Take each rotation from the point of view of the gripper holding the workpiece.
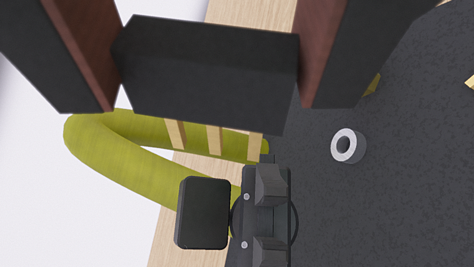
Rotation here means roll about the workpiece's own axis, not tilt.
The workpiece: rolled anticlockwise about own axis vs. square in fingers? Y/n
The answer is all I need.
No
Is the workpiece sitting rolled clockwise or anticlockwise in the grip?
Clockwise
